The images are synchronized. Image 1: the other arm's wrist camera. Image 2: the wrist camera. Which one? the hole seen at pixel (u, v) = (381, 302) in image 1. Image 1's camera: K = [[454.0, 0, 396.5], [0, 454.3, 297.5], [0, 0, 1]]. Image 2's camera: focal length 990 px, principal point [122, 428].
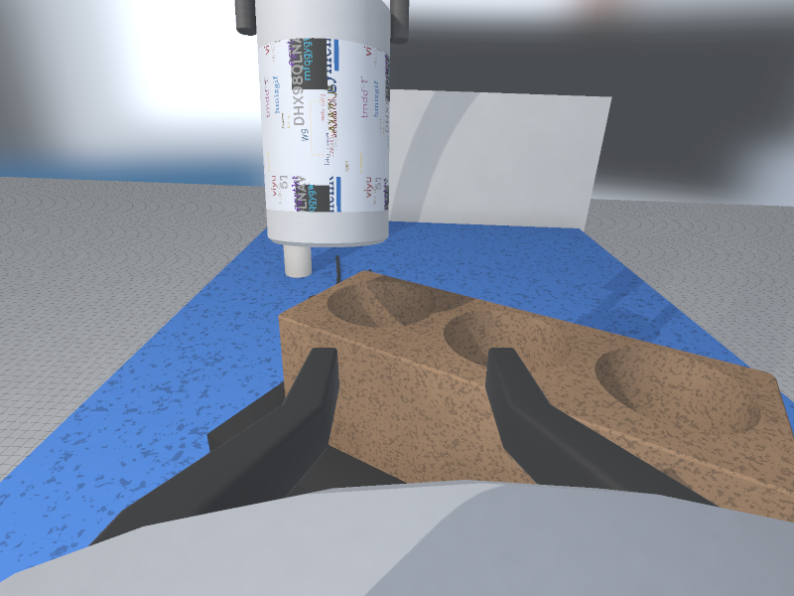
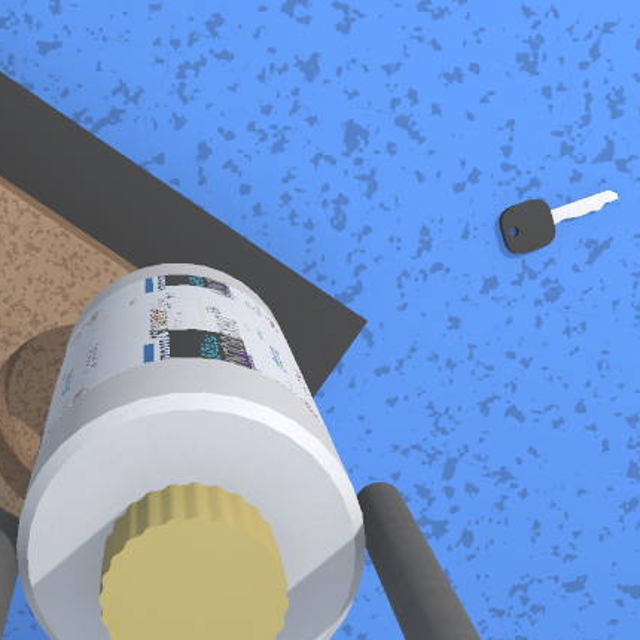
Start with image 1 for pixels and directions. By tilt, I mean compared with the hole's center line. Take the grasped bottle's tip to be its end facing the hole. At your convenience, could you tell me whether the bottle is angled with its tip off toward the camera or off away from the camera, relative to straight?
Toward
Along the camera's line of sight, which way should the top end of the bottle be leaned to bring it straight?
Toward the camera
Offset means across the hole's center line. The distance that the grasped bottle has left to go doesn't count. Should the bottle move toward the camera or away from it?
away
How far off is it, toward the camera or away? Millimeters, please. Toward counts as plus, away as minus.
+21 mm
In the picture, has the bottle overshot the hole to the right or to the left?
It has overshot to the left.
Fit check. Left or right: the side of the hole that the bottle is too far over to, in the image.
Left
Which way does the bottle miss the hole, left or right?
left
